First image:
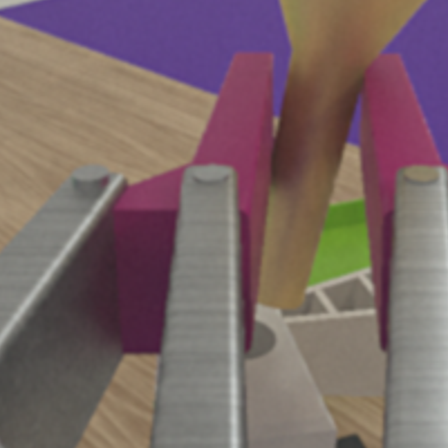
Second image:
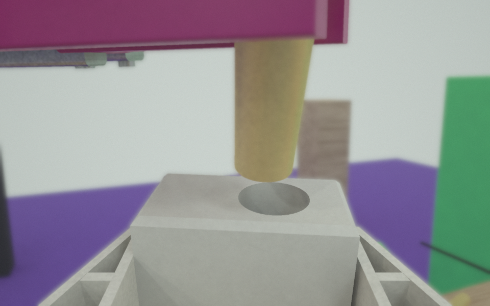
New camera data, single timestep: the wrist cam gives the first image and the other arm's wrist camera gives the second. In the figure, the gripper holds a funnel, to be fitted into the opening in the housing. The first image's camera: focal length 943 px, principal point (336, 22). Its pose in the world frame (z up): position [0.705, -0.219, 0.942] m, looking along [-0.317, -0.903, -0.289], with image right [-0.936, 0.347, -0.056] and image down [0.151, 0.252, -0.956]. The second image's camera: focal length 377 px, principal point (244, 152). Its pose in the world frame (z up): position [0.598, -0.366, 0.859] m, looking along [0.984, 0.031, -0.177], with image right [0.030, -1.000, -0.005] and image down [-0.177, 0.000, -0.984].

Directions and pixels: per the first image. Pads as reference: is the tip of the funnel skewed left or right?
left
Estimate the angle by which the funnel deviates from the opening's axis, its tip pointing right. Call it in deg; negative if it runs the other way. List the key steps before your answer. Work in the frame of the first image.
Tip at (273, 295)
50 mm back along its center line: (335, 33)
If it were straight, that would be at (300, 32)
The difference has a component of 35.8 px right
At about 5.68 px/mm, that's 35.8 / 5.68 = 6.3 mm
Its back end leans asin(6.3 / 50) = 7° that way, so its tip points left
Answer: -7
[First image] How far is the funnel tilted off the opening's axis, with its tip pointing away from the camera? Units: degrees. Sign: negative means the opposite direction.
-5
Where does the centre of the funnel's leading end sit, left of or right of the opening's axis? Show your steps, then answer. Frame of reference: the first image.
Tip at (273, 295), opening at (236, 337)
Gap along the axis ≈ 9.5 mm
Pushed straight in, it lands at (269, 341)
Its miss has a component of 33.0 px right
Scale that way ≈ 5.36 px/mm
Offset = 33.0 / 5.36 = 6.2 mm
Answer: right
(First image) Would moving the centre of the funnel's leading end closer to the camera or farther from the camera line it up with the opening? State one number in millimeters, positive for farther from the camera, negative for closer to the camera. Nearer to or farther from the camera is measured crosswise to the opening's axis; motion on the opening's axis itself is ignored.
0.6
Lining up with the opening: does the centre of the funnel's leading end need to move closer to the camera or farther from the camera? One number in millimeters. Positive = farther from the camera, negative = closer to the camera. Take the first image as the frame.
0.6
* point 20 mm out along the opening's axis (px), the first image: (245, 238)
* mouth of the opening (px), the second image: (273, 197)
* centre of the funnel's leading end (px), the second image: (263, 166)
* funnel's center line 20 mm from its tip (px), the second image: (272, 60)
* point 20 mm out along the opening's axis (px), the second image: (277, 104)
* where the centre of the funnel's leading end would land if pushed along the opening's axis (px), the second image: (262, 210)
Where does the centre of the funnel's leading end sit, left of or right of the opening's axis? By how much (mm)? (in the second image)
left, 2.3 mm
